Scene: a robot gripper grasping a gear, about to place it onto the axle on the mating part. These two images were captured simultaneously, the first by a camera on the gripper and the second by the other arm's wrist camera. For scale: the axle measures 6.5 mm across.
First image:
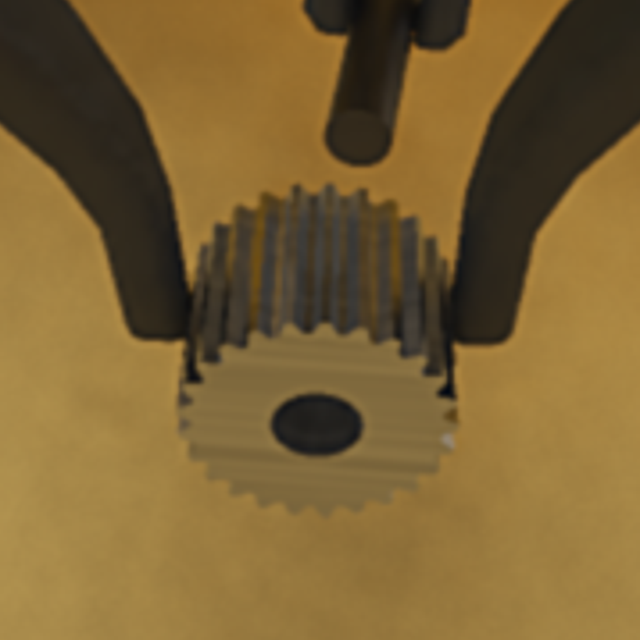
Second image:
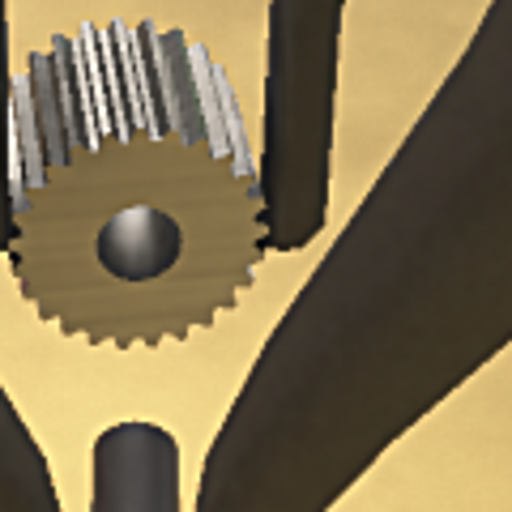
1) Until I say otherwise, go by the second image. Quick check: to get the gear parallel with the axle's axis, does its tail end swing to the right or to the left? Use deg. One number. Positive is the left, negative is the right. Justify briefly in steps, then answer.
Leading end at (139, 244)
10 mm back along its center line: (124, 172)
If it were straight, that would be at (139, 170)
The difference has a component of 14.5 px to the left
At about 12.02 px/mm, that's 14.5 / 12.02 = 1.2 mm
Its tail end leans asin(1.2 / 10) = 7° that way, so its leading end points to the right
Final answer: -7
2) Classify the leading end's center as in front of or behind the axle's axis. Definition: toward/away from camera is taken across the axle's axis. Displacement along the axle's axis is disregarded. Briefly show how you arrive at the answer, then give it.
The second image: leading end at (139, 244), axle at (135, 454)
The first image: leading end at (321, 284), axle at (358, 139)
Let g be the gap along the axis, d the offset away from the second image's camera, and s the offset to the right in the second image
s ≈ 0.3 mm
In the second image it looks 16.5 mm out along the axis: 0.67 g - 0.74 d = 16.5
In the first image it looks 12.1 mm out along the axis: 0.59 g + 0.81 d + 0.07 s = 12.1
Solving: g = 22.8 mm, d = -1.7 mm
Final answer: In front
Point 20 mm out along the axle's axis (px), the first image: (327, 278)
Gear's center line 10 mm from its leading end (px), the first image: (318, 370)
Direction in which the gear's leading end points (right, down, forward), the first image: [0.03, -0.71, 0.70]
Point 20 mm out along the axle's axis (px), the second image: (135, 283)
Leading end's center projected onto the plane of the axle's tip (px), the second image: (139, 437)
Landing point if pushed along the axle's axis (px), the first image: (356, 124)
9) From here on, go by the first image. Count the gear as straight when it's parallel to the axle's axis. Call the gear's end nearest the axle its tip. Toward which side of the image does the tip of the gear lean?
Left
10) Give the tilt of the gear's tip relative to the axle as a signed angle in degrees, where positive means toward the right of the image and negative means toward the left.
-7°
